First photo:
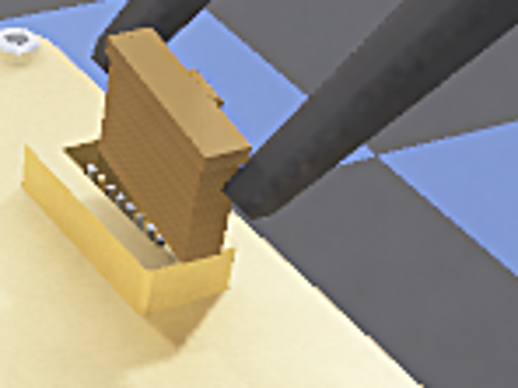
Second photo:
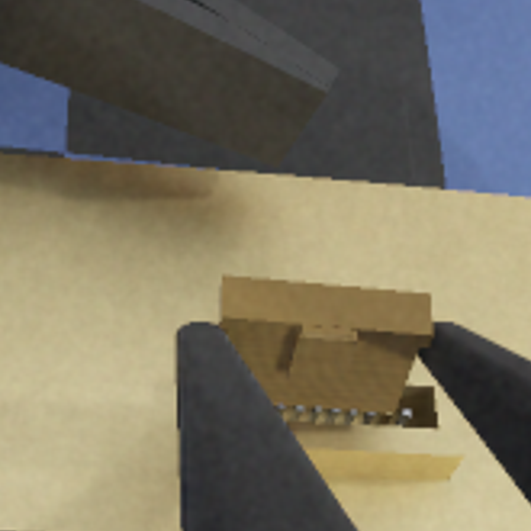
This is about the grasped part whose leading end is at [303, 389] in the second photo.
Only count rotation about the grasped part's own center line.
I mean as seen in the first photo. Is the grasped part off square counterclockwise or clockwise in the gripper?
clockwise

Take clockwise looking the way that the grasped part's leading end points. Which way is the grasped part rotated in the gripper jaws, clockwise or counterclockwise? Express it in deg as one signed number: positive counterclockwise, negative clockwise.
-6

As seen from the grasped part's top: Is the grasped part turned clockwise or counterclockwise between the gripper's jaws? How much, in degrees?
6 deg clockwise

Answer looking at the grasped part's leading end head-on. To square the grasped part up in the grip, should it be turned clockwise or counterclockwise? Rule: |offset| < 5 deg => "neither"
clockwise
